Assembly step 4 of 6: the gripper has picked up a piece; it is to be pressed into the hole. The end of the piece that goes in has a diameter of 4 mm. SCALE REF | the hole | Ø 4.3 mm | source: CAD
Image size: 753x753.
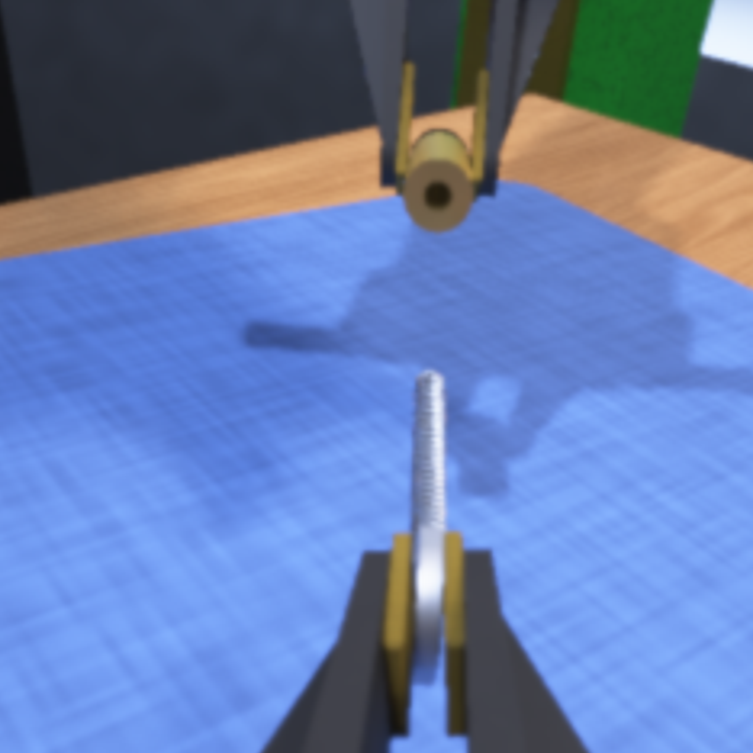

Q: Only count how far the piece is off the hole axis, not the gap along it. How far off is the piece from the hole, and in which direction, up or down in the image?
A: 15.0 mm down
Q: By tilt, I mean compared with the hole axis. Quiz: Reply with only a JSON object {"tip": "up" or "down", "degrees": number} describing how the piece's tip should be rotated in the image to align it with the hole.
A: {"tip": "down", "degrees": 12}
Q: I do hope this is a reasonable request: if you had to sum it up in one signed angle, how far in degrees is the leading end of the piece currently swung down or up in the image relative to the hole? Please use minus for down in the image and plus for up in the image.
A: +12°
